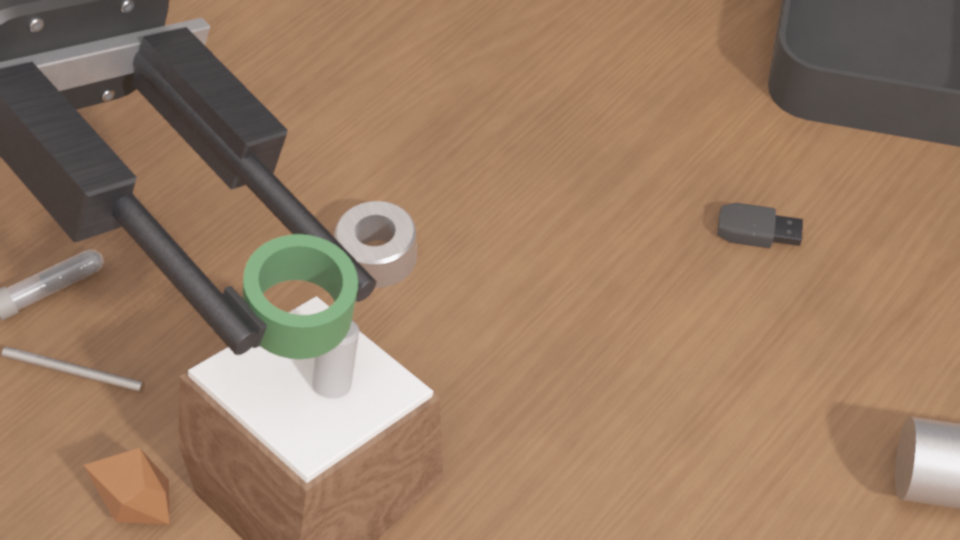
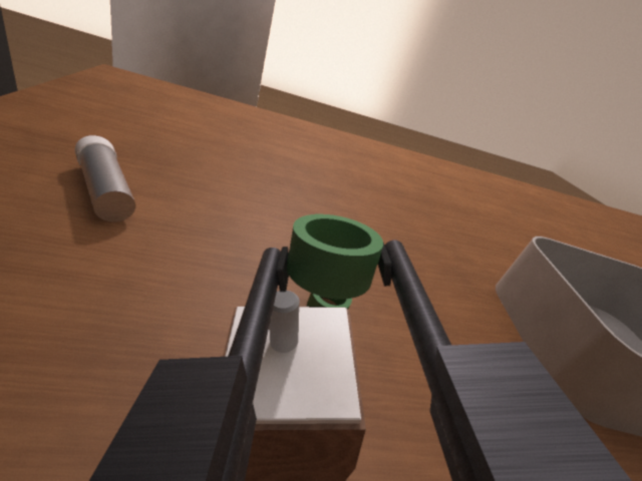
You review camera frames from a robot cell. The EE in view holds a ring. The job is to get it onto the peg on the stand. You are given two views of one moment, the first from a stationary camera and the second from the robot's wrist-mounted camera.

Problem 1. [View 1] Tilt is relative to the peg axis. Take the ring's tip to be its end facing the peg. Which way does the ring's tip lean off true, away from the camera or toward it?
Away
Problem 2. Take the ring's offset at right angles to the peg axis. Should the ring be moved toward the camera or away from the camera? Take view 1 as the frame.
away from the camera
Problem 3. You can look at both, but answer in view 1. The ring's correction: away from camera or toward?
Away from the camera.
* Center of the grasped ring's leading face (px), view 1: (297, 313)
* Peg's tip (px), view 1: (339, 327)
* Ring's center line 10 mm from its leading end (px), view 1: (299, 294)
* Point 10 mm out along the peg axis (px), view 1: (342, 305)
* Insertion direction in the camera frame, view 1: [-0.16, 0.73, 0.66]
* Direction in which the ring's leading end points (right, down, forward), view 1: [-0.17, 0.58, 0.79]
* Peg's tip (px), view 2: (283, 298)
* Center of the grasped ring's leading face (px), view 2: (329, 273)
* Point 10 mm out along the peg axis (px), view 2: (283, 280)
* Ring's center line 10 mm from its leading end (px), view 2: (334, 250)
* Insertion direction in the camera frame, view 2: [-0.06, 0.82, 0.57]
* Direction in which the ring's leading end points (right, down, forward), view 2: [-0.18, 0.88, 0.43]
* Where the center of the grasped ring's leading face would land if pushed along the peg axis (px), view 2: (326, 302)
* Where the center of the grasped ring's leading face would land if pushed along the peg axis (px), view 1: (293, 349)
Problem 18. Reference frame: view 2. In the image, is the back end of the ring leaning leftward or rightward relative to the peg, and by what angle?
Rightward, 7.6°
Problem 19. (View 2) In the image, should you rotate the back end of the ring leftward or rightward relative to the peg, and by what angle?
Leftward, 7.6°
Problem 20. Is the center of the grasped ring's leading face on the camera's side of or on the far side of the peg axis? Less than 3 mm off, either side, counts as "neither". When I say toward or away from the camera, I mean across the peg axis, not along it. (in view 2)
neither
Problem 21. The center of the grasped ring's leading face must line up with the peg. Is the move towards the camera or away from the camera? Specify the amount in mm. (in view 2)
1 mm away
